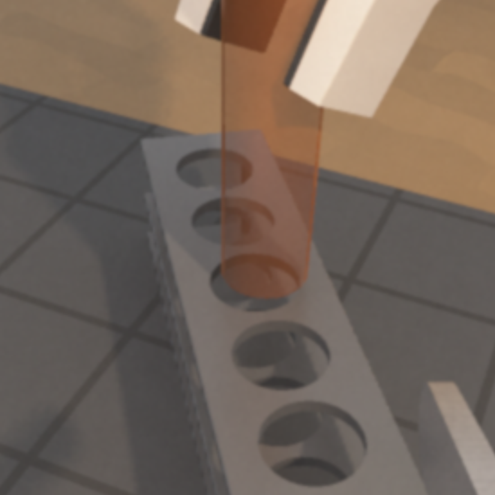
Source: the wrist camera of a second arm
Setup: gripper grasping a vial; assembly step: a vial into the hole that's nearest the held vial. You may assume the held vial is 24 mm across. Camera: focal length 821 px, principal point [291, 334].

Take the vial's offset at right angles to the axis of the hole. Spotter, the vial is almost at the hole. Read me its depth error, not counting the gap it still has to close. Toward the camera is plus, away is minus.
-2.0 mm

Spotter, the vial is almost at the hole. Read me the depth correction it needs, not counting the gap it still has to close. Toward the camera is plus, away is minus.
+2.0 mm

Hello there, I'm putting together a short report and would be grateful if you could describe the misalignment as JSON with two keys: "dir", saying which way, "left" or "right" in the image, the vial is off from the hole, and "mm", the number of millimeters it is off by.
{"dir": "right", "mm": 2.5}
